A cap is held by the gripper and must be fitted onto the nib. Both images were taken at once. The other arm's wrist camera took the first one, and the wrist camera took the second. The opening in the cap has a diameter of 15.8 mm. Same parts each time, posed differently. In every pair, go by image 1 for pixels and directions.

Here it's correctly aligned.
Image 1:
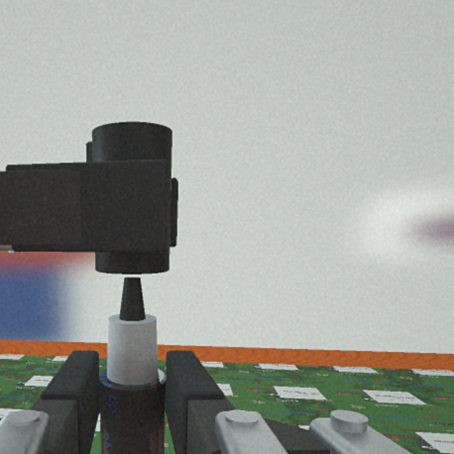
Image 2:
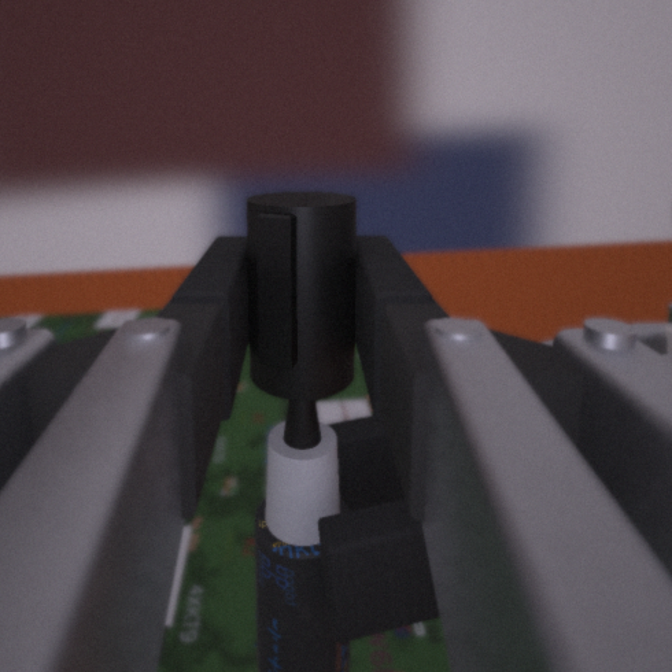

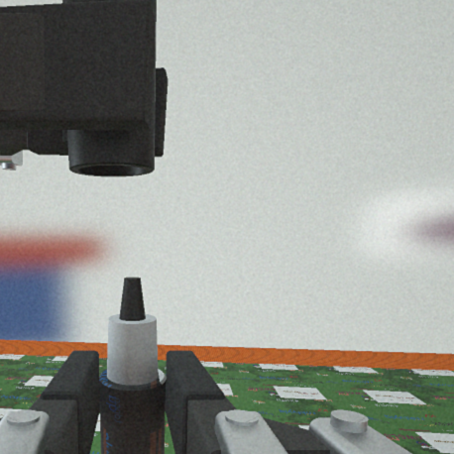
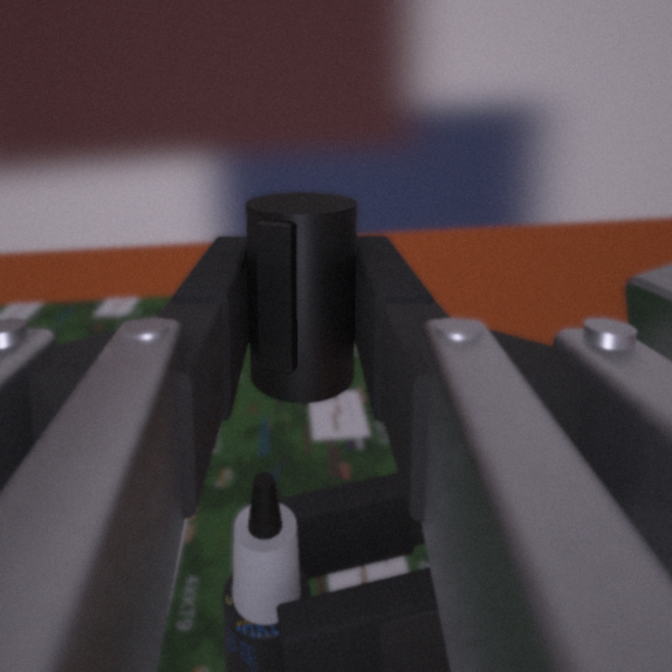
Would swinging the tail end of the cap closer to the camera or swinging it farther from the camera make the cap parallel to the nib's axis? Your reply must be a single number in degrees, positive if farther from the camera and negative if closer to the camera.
0

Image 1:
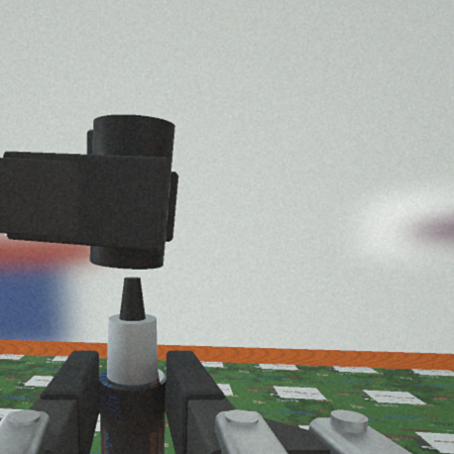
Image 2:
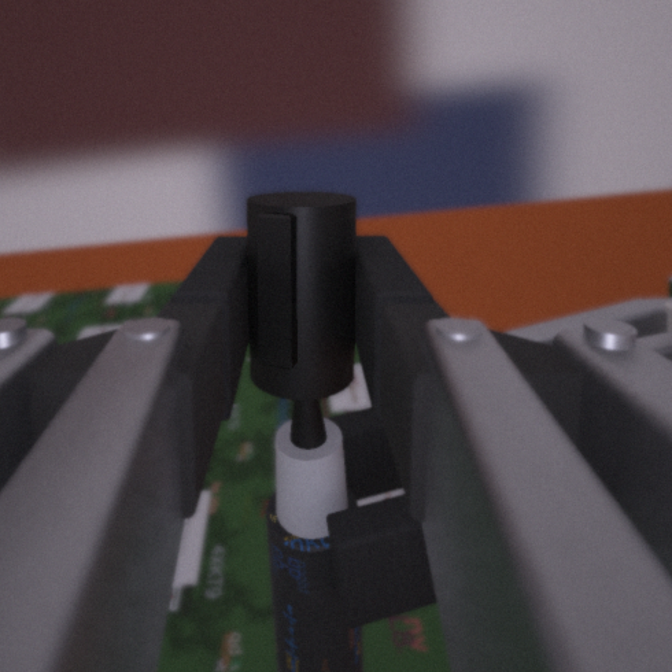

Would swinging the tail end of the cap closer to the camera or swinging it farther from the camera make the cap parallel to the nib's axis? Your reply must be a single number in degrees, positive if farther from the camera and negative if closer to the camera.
3
